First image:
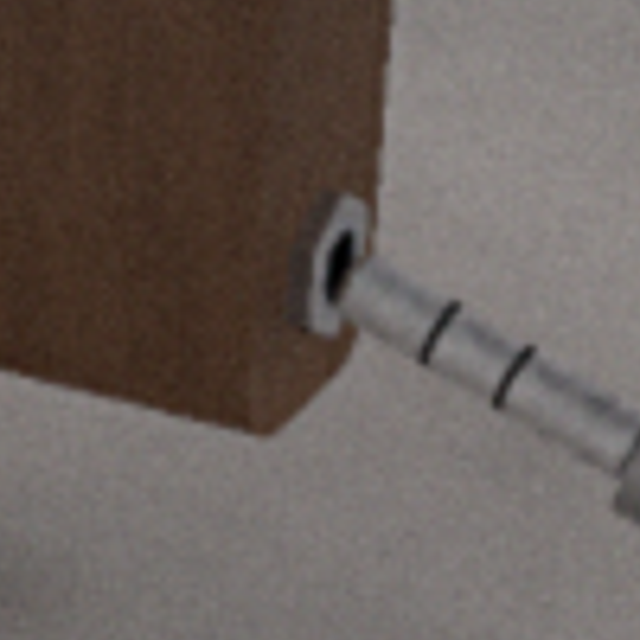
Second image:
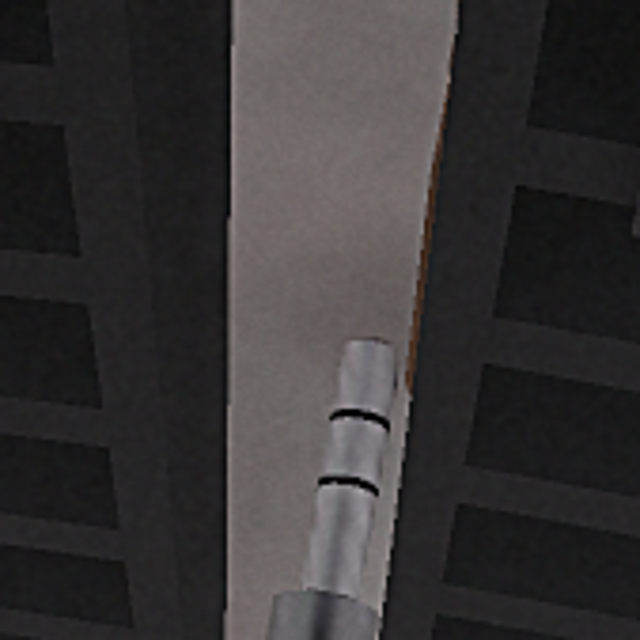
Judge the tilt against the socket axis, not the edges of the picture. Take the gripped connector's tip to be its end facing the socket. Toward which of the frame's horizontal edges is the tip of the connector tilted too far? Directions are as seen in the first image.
Toward the top edge
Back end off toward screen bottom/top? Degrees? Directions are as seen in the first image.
Toward screen bottom, 17°
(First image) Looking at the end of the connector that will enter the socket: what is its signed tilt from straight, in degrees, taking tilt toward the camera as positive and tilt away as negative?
9°
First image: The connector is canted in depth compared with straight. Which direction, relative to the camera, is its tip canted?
Toward the camera
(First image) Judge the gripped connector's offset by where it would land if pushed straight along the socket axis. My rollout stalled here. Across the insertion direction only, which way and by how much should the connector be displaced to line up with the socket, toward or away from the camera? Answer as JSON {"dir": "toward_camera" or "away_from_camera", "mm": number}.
{"dir": "away_from_camera", "mm": 18}
